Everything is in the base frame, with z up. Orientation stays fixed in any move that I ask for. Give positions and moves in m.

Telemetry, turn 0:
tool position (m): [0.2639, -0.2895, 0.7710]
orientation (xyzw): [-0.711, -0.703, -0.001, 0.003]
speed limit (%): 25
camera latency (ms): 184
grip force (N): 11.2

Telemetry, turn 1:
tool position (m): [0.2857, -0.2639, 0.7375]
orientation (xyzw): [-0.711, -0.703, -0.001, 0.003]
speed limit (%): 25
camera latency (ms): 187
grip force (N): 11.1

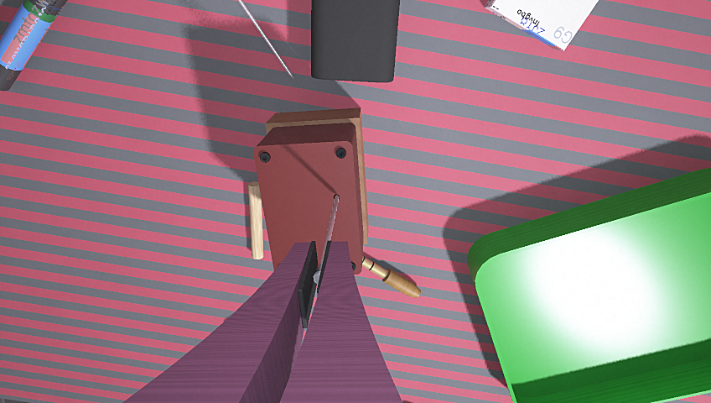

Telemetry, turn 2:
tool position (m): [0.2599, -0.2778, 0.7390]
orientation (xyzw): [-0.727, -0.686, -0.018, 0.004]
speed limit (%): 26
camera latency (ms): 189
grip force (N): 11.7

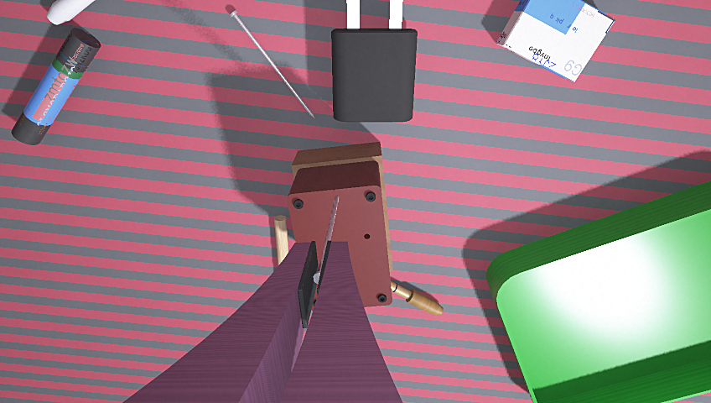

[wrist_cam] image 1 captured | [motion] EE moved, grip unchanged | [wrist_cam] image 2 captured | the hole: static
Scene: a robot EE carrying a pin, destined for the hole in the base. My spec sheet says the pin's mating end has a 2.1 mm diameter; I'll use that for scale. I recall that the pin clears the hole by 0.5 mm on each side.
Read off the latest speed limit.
26%

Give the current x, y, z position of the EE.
[0.2599, -0.2778, 0.7390]

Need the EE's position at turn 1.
[0.2857, -0.2639, 0.7375]
